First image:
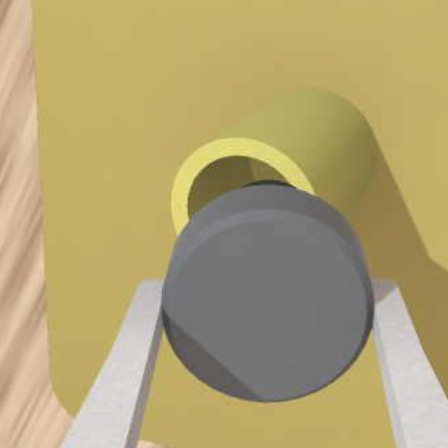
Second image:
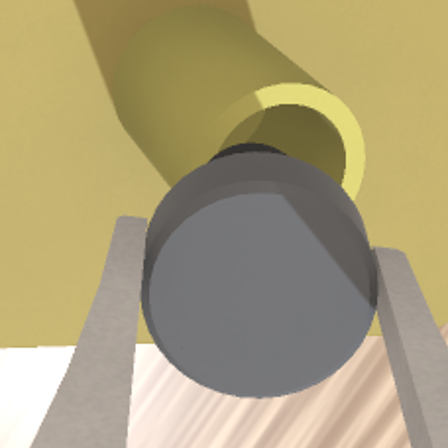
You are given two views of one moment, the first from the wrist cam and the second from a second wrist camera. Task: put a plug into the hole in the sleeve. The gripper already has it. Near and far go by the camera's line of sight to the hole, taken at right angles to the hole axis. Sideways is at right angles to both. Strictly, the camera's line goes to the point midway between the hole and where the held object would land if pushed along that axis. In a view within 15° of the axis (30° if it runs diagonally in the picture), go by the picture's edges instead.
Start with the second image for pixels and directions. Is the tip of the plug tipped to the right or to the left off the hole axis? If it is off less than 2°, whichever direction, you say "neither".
right
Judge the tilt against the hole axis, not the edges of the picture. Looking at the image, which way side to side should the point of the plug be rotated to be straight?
Left
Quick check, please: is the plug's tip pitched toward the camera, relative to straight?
No
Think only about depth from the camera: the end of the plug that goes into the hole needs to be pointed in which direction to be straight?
Toward the camera
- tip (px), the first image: (268, 224)
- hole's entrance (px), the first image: (243, 215)
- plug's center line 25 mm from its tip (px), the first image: (267, 301)
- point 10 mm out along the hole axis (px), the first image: (218, 238)
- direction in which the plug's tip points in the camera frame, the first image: [0.00, -0.28, 0.96]
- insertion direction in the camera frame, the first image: [0.34, -0.26, 0.90]
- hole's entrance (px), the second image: (279, 172)
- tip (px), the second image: (250, 195)
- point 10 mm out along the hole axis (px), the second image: (310, 204)
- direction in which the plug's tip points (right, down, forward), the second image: [0.00, -0.26, 0.97]
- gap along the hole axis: 4.7 mm
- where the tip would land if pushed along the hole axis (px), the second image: (237, 180)
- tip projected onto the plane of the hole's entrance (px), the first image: (279, 213)
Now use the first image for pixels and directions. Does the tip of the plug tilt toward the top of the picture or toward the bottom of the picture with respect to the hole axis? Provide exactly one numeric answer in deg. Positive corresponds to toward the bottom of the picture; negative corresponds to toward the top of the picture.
0
